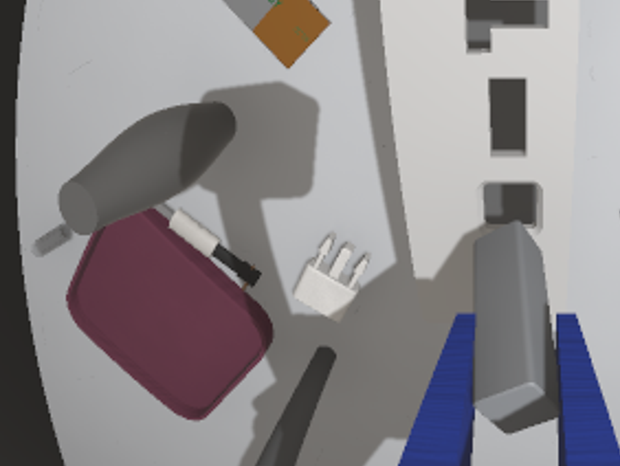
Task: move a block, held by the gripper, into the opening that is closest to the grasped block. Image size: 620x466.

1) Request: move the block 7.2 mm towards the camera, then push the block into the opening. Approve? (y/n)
No. Swing the block's rear end 4° left and 3° towards the camera, pivoting on its tip. Roll it 29° clockwise, as seen from its rear end. Then make that move, and push it straight in.

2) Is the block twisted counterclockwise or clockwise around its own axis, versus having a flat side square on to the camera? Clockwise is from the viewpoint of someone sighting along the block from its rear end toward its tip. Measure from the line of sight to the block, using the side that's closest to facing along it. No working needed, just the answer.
Counterclockwise

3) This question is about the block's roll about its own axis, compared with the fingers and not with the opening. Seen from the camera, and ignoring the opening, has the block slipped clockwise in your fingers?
No

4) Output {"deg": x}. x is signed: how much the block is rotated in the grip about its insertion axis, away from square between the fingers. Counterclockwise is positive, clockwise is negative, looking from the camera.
{"deg": 28}

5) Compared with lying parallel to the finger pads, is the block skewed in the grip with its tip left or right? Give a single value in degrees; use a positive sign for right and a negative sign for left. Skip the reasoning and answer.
-4
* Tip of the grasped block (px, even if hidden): (508, 246)
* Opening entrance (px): (510, 209)
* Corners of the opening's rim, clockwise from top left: (481, 186), (537, 186), (536, 232), (484, 232)
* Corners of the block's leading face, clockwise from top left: (474, 240), (517, 219), (541, 253), (499, 272)
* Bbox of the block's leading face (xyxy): [474, 219, 541, 272]
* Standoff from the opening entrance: 11.4 mm
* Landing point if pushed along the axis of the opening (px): (509, 227)
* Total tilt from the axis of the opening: 5°
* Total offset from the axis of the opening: 7.2 mm
